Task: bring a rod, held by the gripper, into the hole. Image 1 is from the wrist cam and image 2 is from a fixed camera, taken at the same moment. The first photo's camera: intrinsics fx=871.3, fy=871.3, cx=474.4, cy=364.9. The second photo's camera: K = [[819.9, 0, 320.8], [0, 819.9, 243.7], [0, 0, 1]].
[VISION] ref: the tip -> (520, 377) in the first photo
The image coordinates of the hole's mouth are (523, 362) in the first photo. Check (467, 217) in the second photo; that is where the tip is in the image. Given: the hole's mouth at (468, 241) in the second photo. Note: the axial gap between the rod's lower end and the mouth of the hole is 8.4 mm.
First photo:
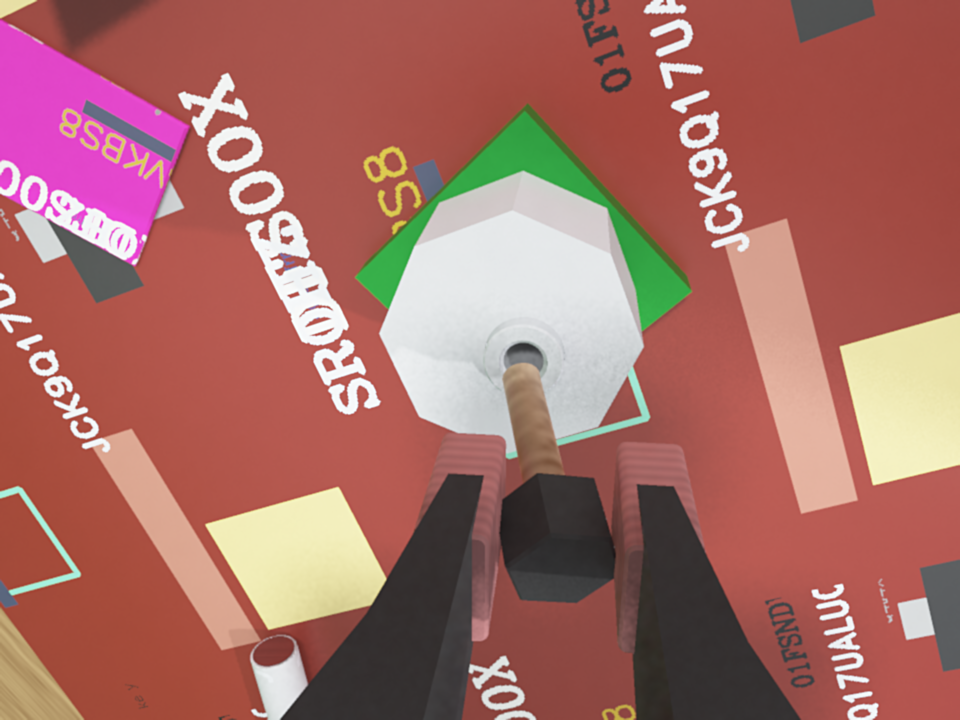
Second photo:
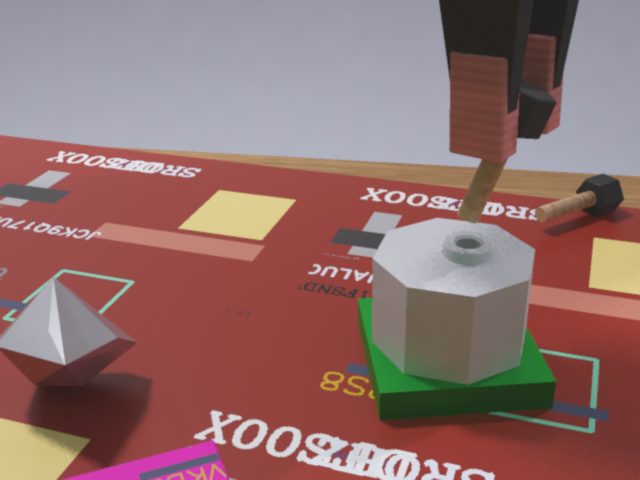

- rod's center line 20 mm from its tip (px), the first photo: (538, 454)
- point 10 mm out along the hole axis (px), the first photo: (519, 385)
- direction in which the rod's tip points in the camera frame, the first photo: [-0.11, -0.65, 0.75]
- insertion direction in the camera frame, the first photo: [0.11, -0.43, 0.90]
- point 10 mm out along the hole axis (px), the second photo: (470, 213)
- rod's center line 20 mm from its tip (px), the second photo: (493, 161)
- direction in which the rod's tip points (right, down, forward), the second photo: [-0.32, 0.84, 0.44]
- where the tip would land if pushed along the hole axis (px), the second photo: (465, 240)
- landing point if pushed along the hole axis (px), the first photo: (523, 358)
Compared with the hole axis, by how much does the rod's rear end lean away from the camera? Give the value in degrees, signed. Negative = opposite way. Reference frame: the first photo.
14
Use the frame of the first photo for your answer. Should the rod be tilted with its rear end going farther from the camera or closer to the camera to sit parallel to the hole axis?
closer
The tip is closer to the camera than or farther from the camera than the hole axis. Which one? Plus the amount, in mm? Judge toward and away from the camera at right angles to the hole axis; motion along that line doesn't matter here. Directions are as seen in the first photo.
0.9 mm closer
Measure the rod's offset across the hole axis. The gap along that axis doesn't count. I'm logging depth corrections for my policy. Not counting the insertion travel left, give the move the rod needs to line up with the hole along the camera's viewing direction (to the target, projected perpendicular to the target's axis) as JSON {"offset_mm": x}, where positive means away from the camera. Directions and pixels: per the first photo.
{"offset_mm": 0.9}
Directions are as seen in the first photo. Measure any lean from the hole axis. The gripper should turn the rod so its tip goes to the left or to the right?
So the tip goes to the right.
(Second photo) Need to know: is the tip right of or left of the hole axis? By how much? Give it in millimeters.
0.8 mm left
